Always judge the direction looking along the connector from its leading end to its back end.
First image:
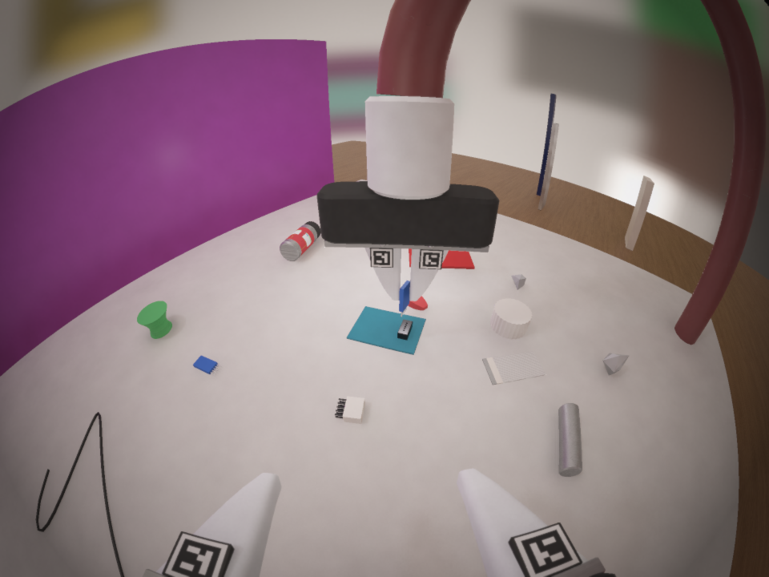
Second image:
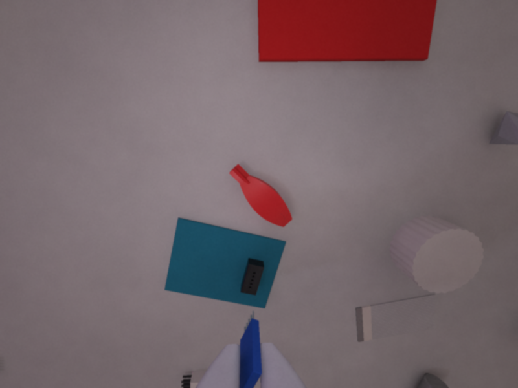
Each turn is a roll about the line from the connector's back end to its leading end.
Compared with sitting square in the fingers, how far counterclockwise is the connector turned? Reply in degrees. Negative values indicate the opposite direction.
24
